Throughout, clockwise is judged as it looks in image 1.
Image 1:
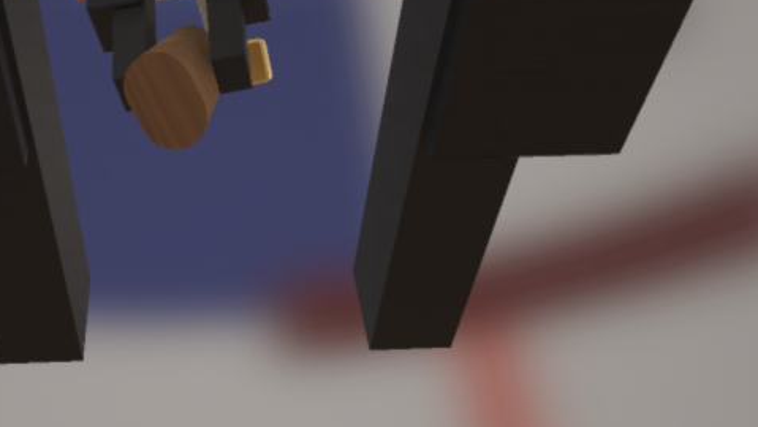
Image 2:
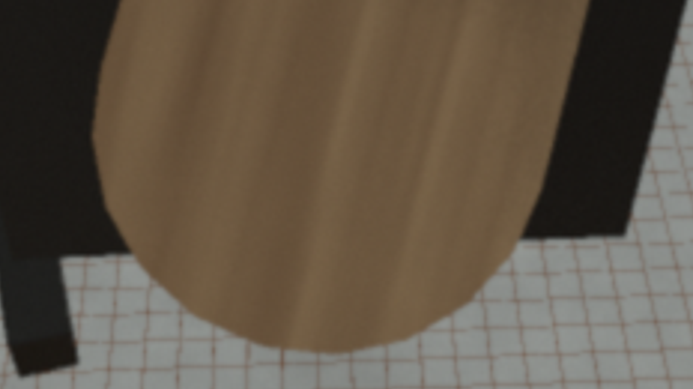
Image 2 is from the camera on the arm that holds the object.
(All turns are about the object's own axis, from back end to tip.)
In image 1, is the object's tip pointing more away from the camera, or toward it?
toward
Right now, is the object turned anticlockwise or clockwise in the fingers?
anticlockwise
